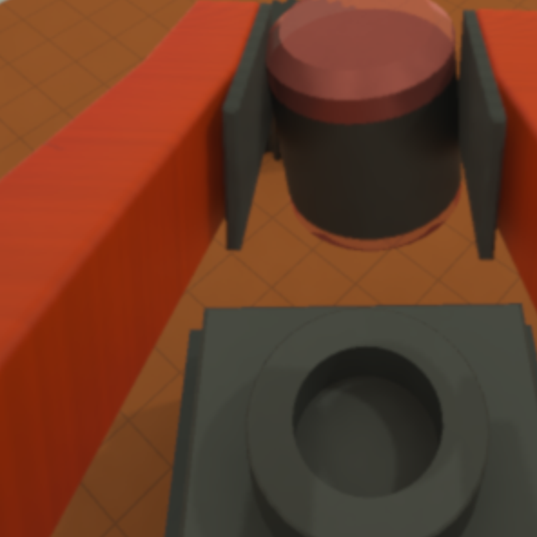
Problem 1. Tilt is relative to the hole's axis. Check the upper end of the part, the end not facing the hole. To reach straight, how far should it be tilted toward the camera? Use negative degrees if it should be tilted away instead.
7°
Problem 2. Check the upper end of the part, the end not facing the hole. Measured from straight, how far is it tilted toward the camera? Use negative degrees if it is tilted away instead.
-7°
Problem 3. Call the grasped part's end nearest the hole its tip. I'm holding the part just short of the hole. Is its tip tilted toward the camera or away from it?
Toward the camera.
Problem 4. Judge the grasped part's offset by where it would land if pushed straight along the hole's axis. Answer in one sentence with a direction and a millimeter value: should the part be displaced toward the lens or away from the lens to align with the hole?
It should be displaced 5 mm toward the lens.
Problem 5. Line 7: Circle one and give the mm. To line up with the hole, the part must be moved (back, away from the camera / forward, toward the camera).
Forward, toward the camera, 5 mm
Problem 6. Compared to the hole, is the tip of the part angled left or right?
Right.
